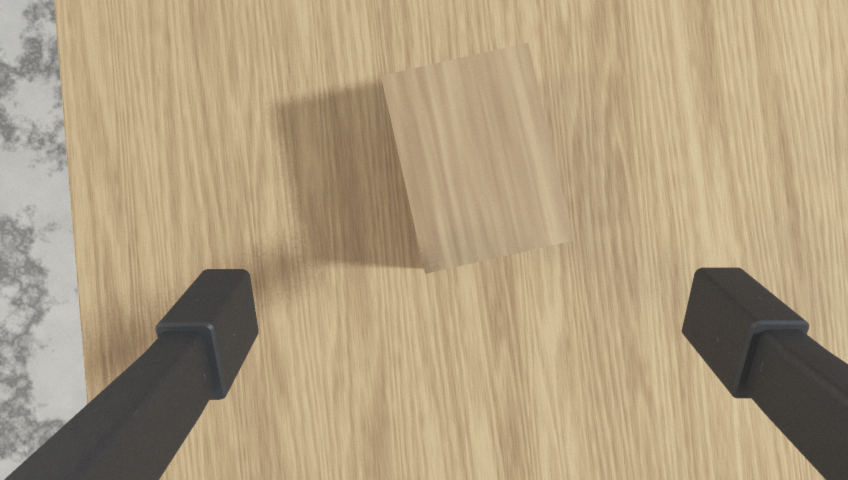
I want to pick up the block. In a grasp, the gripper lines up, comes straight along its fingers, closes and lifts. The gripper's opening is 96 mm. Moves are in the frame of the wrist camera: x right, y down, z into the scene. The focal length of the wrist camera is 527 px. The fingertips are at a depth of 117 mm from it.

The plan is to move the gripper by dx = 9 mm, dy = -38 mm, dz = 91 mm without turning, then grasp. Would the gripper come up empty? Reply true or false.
false

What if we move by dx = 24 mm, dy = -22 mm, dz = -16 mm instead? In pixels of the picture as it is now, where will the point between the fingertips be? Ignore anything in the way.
(604, 198)

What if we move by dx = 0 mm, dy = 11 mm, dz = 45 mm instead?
(457, 320)

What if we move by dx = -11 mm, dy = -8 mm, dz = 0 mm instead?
(423, 267)

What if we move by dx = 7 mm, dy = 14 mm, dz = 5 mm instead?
(500, 361)

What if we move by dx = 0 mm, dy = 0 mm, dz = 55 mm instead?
(455, 282)

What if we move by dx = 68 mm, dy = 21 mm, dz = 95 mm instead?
(619, 325)

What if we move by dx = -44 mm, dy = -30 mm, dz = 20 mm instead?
(295, 179)
